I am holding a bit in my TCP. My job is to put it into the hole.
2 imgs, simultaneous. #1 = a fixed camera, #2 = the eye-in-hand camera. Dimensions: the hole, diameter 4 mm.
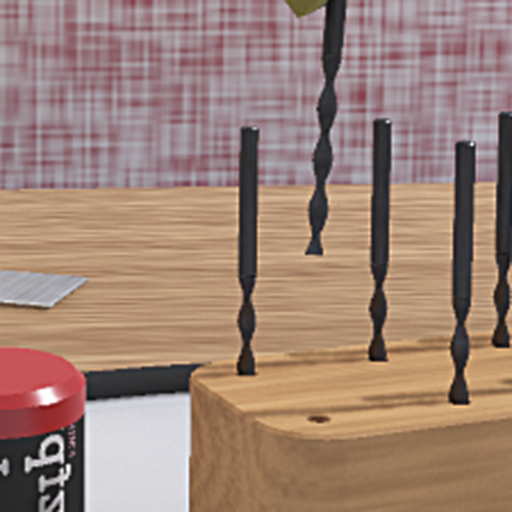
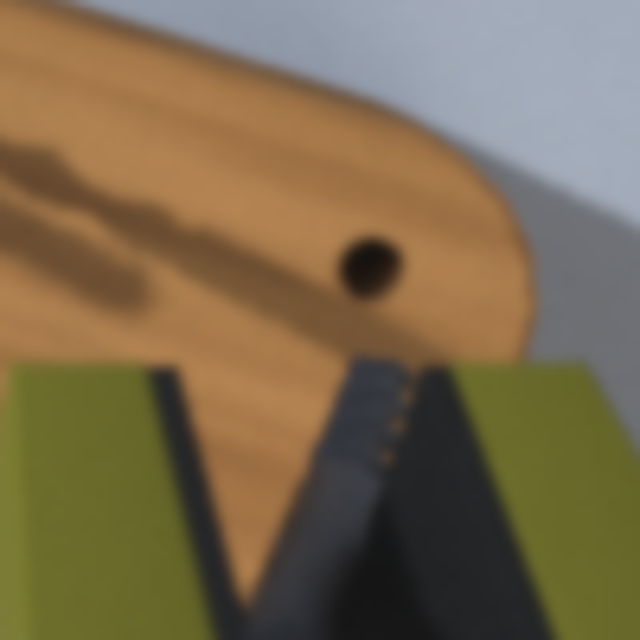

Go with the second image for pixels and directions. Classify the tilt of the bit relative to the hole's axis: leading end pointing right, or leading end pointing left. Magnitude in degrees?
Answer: Right, 6 degrees
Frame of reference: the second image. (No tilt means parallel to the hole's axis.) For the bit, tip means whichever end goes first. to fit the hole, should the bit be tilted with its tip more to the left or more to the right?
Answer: left
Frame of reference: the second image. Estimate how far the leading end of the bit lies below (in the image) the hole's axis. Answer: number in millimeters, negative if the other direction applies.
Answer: 2
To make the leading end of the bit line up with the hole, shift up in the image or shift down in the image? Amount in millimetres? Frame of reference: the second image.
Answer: Up, 2 mm
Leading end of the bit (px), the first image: [314, 254]
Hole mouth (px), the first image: [318, 418]
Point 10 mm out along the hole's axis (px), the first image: [319, 358]
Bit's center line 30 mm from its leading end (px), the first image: [330, 70]
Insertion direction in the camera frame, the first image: [0.00, 0.99, 0.11]
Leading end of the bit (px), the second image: [379, 375]
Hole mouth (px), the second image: [372, 270]
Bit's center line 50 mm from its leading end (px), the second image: [301, 608]
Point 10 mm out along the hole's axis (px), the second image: [381, 289]
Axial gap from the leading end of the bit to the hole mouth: 27 mm
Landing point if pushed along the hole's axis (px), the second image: [355, 308]
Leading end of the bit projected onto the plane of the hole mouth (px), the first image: [311, 413]
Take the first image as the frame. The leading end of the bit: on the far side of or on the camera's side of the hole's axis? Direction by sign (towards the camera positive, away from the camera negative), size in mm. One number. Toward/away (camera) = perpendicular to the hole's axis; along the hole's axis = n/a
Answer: -2
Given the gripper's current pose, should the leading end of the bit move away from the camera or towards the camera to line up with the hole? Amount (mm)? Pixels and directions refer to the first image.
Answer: Towards, 2 mm
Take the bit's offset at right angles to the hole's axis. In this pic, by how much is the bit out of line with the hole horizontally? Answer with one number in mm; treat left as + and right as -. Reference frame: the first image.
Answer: +1 mm
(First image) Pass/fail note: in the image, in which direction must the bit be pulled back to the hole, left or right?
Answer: Right
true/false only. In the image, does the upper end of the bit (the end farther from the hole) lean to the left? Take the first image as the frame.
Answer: false
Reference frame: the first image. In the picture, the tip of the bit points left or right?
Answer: left
